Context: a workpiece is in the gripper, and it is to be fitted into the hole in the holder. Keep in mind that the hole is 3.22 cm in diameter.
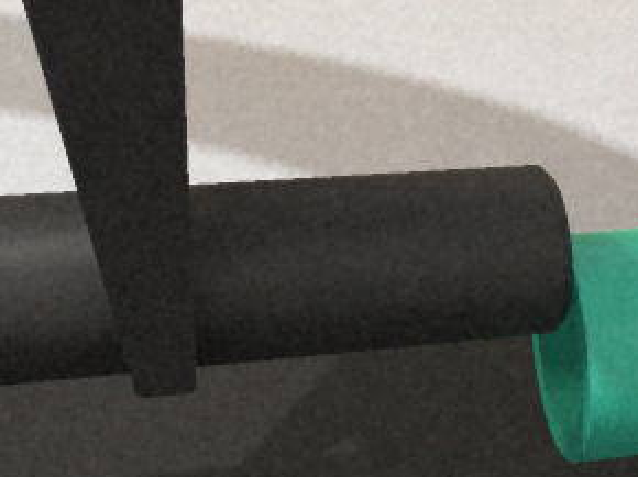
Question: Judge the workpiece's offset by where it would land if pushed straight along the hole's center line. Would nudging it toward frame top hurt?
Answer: Yes
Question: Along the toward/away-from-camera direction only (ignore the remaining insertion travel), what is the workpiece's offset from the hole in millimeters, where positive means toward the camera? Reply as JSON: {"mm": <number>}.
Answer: {"mm": 5.0}
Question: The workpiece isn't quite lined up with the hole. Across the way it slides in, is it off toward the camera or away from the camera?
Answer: toward
